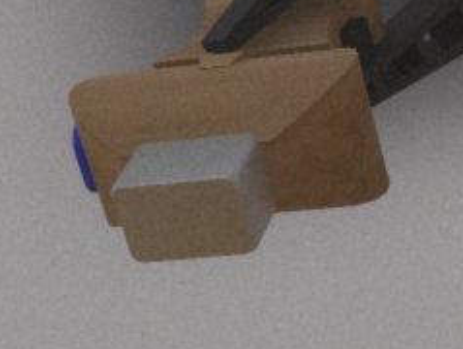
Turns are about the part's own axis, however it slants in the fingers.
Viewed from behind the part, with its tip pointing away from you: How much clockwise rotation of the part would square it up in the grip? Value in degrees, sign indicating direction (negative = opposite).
15

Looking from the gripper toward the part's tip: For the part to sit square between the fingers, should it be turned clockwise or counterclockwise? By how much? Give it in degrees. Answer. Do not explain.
15° clockwise
